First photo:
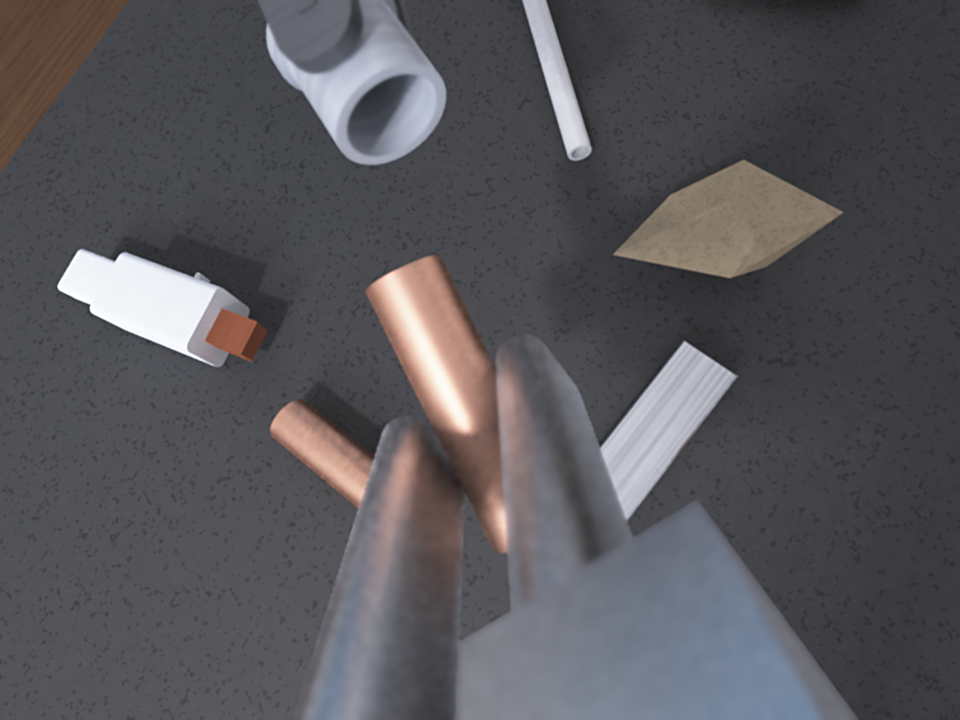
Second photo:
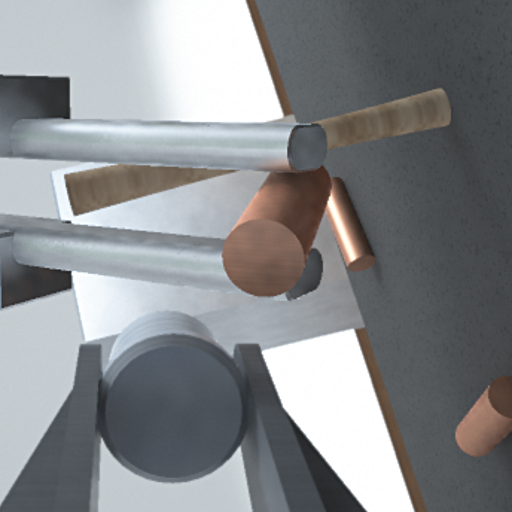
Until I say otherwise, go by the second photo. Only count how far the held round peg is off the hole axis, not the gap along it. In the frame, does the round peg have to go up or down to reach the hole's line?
It has to go down in the frame.

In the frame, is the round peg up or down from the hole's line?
It's up from the line in the frame.

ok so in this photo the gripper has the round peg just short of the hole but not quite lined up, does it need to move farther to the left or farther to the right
farther to the left

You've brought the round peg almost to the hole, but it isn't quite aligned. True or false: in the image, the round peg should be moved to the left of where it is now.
True

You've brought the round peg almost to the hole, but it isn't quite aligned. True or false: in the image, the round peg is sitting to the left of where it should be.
False

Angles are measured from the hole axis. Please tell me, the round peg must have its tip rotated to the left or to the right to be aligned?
To the right.

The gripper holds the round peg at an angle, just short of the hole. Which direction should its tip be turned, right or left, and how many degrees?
Right, 18 degrees

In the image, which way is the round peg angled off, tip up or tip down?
Tip down
